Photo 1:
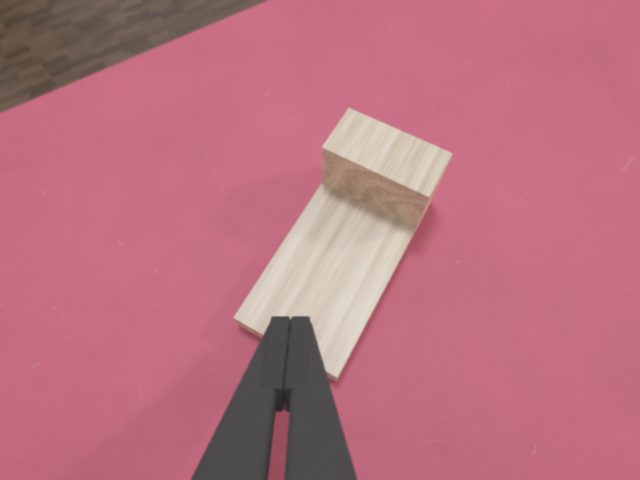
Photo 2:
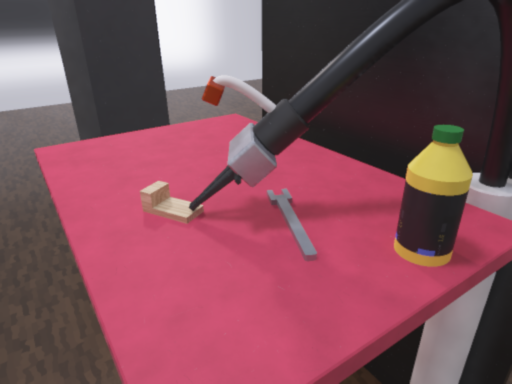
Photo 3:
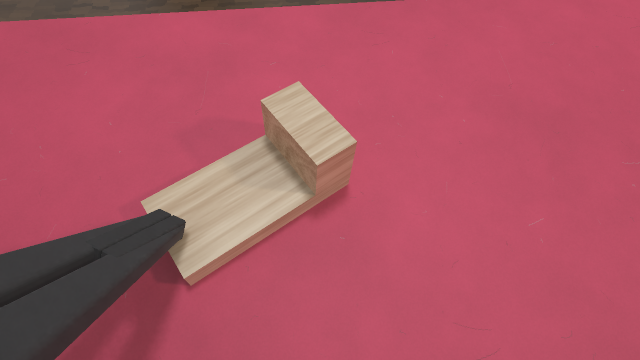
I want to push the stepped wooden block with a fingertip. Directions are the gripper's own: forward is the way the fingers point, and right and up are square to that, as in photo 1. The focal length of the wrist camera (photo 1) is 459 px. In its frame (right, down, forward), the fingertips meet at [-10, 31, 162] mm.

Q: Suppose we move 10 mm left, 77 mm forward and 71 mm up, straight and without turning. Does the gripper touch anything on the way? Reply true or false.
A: false

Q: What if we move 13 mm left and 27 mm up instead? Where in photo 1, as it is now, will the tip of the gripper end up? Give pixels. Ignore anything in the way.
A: [248, 257]
